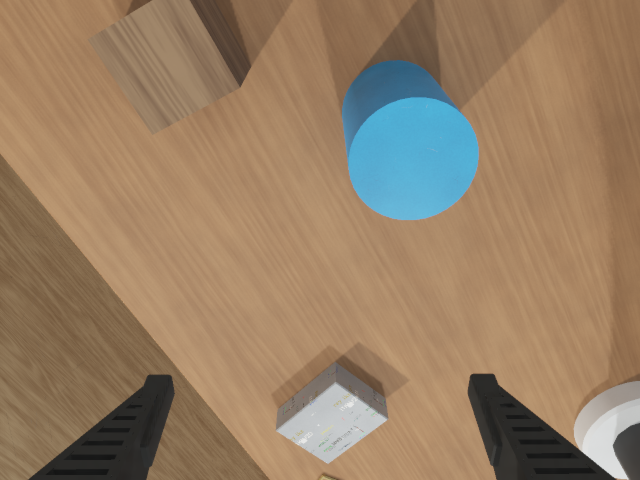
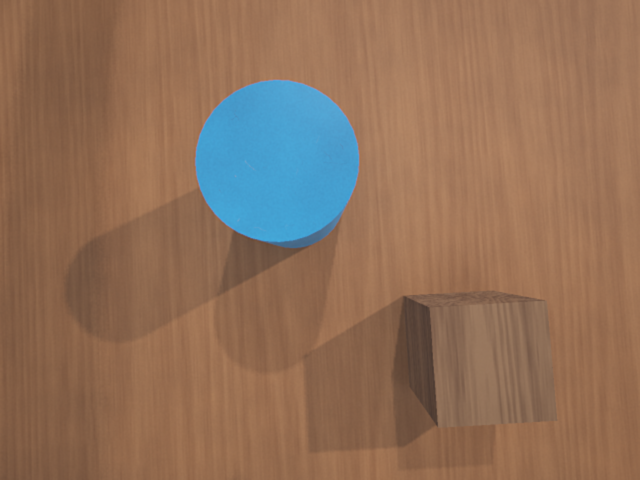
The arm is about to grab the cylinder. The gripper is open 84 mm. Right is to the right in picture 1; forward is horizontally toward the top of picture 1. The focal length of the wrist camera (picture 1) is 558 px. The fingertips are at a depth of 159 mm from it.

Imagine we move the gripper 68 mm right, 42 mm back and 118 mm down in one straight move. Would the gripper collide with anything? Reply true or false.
false
